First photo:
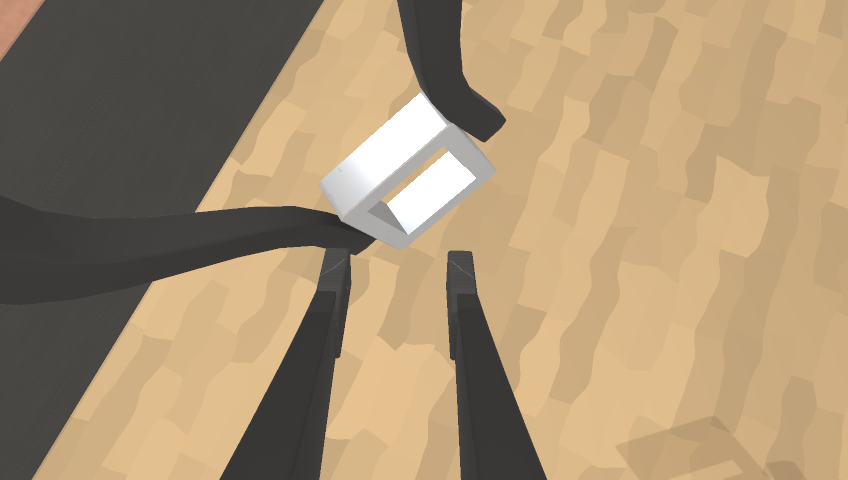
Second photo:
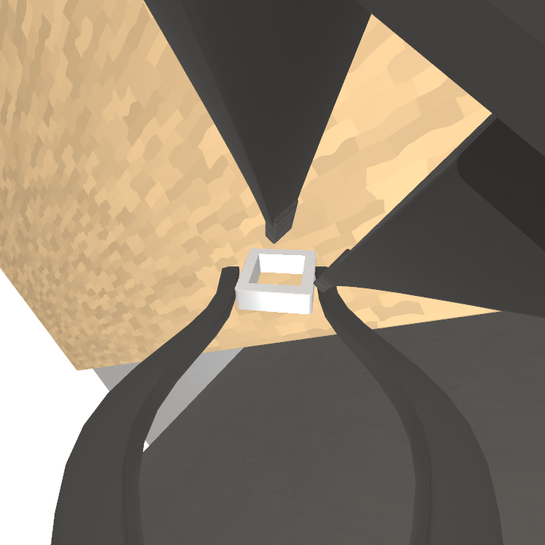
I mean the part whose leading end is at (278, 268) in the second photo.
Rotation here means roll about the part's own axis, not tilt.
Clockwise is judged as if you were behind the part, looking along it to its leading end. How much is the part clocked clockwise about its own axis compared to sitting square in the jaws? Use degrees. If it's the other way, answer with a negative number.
-9
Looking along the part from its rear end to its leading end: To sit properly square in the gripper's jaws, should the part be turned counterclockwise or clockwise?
clockwise
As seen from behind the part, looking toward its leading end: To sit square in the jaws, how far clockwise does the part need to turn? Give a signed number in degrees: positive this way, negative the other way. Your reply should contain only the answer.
9
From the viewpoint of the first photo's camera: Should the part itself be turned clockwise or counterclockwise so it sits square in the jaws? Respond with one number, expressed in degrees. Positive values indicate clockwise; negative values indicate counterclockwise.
-9
